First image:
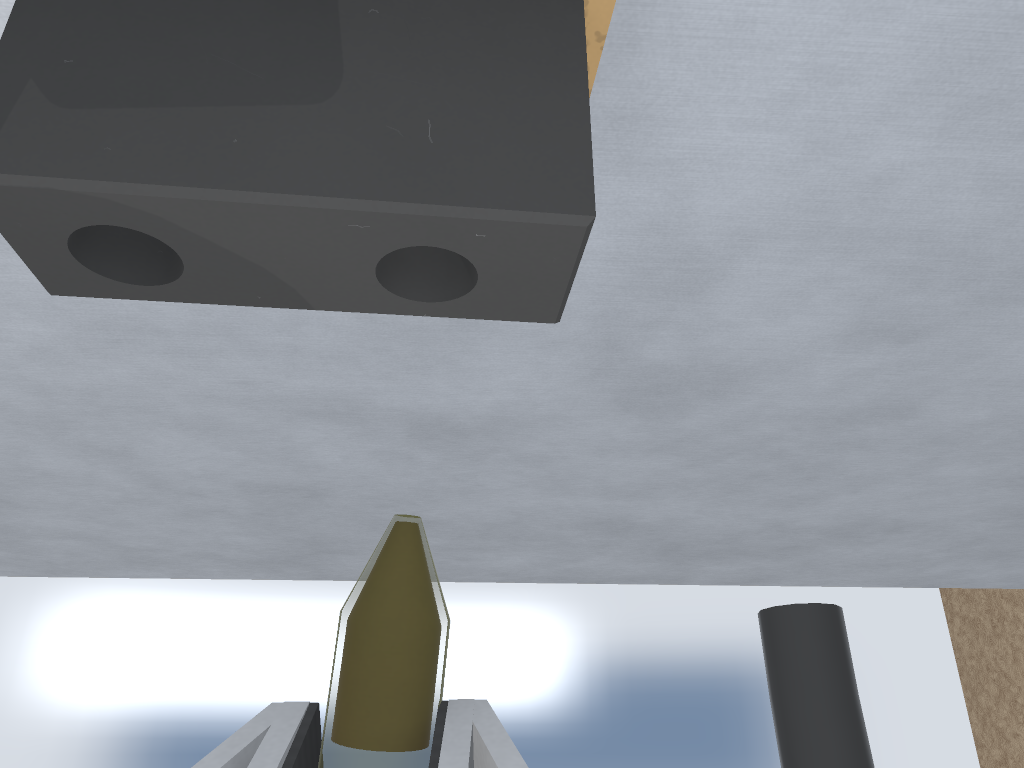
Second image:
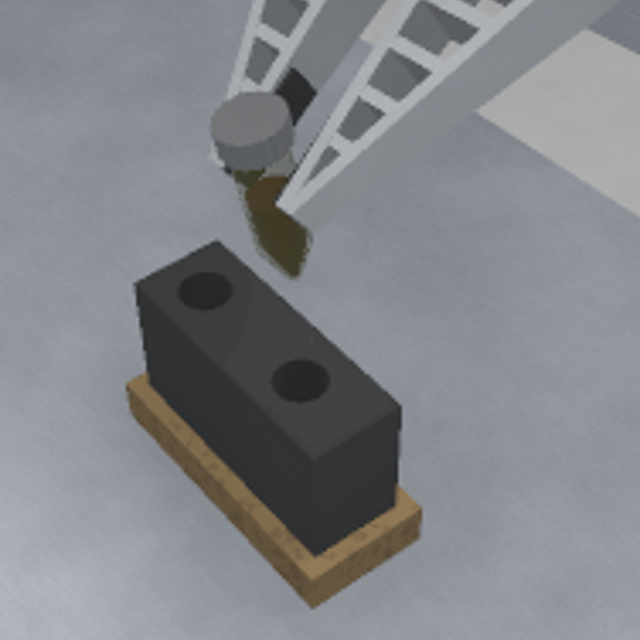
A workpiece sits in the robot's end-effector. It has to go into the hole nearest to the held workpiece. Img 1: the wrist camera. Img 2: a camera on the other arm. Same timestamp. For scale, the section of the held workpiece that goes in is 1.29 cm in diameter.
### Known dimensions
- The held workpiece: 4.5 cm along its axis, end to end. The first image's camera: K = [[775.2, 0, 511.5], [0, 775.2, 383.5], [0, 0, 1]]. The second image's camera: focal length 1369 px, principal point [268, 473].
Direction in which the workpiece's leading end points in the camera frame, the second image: [0.21, 0.57, 0.79]
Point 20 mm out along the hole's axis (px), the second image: [299, 322]
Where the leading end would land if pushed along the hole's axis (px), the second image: [297, 379]
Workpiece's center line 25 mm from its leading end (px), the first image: [380, 739]
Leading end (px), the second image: [294, 276]
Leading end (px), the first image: [407, 516]
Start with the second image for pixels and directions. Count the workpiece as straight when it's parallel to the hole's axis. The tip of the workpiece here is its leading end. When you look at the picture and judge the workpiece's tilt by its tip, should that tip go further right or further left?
The tip should go further left.
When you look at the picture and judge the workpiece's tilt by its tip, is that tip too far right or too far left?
The tip is too far right.
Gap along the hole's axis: 34 mm
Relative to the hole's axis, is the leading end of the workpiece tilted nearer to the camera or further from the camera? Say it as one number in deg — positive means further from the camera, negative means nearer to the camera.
3
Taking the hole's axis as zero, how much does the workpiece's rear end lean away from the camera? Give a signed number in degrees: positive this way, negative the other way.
-3
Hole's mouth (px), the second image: [300, 380]
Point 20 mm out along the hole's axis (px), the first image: [419, 407]
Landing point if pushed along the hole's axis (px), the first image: [421, 277]
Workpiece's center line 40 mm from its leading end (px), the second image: [255, 139]
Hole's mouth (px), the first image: [426, 275]
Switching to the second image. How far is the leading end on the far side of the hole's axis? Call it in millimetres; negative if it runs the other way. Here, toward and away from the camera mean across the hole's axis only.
0
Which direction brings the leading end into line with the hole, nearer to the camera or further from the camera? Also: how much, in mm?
0 mm
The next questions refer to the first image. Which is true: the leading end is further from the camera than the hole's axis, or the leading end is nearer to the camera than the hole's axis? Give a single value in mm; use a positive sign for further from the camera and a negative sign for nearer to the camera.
0
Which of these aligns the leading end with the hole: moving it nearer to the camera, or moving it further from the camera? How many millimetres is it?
0 mm
